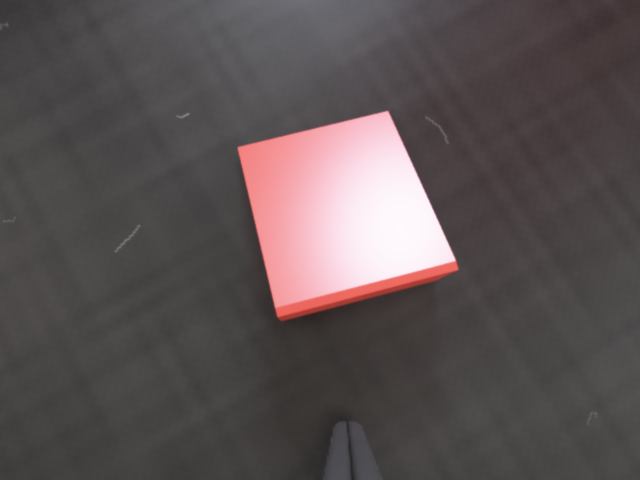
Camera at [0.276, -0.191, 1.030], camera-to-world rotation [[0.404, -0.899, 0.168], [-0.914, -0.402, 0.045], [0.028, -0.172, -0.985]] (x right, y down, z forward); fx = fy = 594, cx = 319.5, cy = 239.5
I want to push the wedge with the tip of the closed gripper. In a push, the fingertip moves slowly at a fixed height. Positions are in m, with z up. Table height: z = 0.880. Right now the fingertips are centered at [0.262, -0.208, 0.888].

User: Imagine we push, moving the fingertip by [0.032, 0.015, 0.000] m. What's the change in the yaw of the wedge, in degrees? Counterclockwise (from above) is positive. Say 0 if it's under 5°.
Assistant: 0
